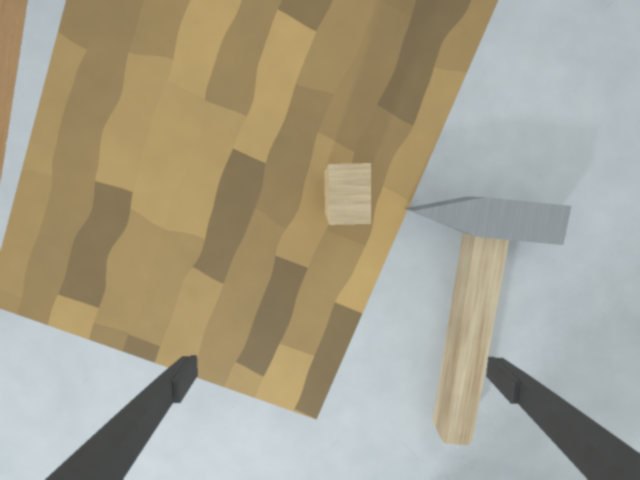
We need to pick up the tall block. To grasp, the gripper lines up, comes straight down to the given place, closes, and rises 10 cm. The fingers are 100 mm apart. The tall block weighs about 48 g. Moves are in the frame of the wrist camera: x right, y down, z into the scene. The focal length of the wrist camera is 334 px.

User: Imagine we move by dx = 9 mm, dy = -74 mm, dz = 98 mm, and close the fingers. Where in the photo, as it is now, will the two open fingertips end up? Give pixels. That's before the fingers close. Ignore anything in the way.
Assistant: (268, 191) and (424, 193)

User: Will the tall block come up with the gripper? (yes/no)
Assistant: yes
